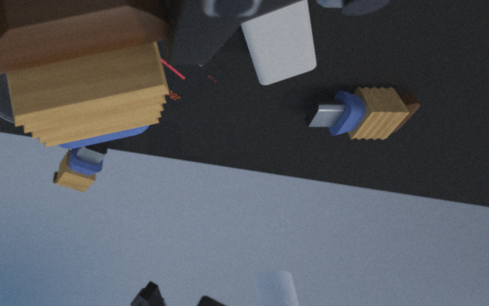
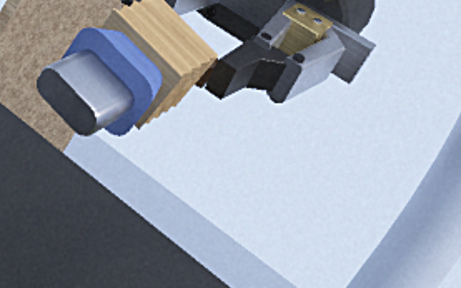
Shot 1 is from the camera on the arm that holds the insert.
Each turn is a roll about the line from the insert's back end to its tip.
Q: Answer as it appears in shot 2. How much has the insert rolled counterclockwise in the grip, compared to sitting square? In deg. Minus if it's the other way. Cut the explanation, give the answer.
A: -12.4

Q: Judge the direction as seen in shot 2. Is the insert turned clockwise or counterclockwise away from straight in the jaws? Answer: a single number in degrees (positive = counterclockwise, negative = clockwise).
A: -12.4

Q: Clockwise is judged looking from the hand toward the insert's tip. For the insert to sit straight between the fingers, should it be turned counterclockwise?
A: No
